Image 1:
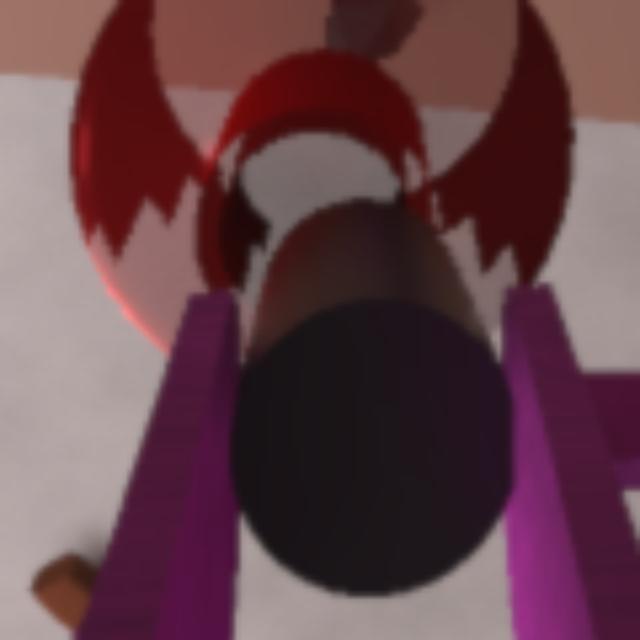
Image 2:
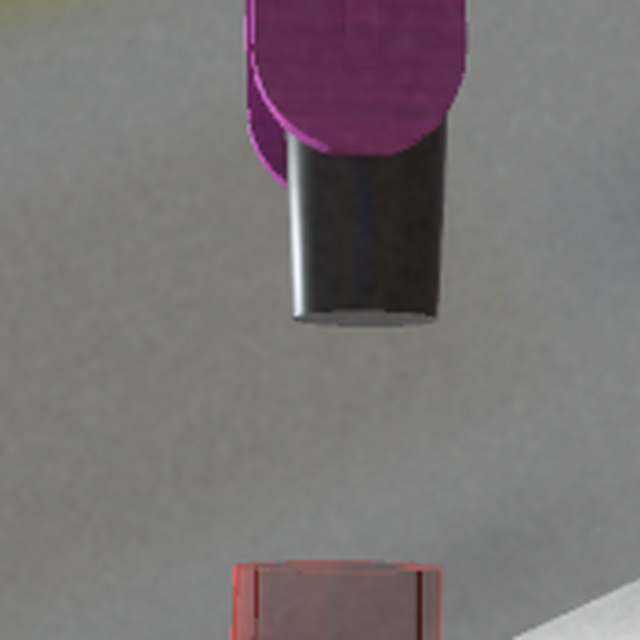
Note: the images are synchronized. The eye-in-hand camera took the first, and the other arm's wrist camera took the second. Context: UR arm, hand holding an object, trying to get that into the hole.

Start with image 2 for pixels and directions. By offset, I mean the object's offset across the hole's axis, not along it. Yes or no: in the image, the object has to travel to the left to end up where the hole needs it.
Yes
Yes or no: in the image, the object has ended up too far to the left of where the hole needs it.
No
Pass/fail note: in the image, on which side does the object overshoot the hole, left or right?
Right
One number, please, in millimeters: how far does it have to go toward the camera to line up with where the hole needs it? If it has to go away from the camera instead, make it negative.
-3.9 mm
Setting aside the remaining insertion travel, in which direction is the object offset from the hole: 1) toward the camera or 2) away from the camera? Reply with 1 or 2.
1
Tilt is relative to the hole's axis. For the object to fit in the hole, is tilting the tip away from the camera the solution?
No
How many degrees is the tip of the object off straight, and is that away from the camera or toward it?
2°, away from the camera
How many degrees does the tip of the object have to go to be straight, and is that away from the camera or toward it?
2°, toward the camera
